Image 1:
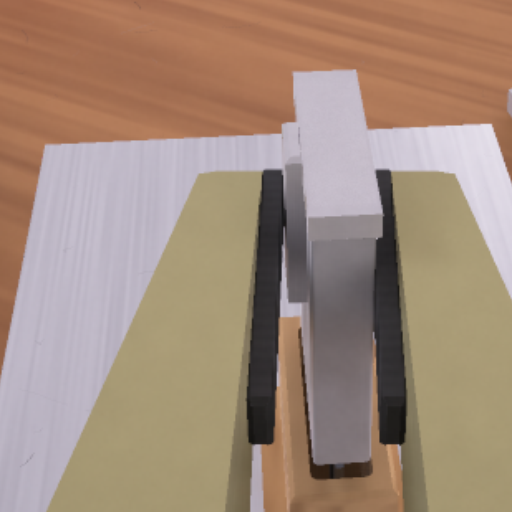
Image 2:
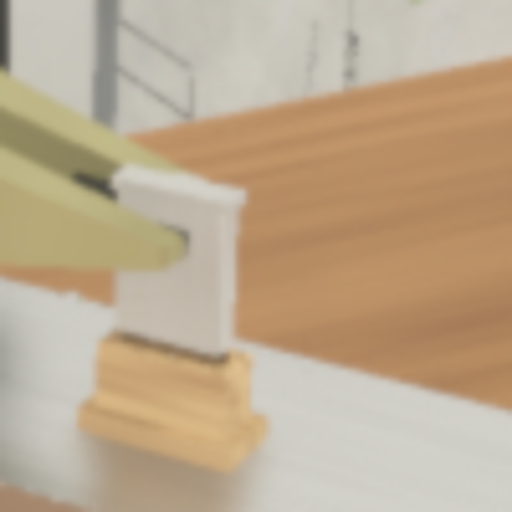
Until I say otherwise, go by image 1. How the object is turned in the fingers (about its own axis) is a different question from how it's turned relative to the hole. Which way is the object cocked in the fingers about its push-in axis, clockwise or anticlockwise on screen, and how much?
anticlockwise, 4°
